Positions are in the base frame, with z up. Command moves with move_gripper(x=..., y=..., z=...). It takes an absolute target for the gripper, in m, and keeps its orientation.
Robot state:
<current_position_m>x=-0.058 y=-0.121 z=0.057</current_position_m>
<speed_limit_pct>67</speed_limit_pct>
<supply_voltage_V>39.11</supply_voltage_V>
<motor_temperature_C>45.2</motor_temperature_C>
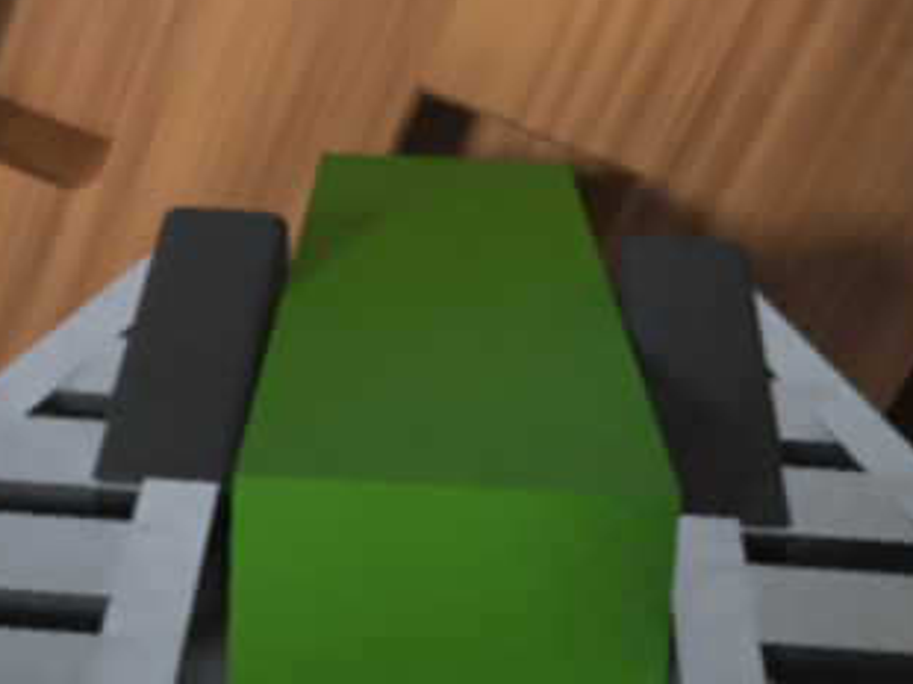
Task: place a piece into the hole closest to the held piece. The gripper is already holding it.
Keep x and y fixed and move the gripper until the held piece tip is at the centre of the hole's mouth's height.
move_gripper(x=-0.058, y=-0.121, z=0.049)
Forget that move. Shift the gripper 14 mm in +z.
move_gripper(x=-0.058, y=-0.121, z=0.071)
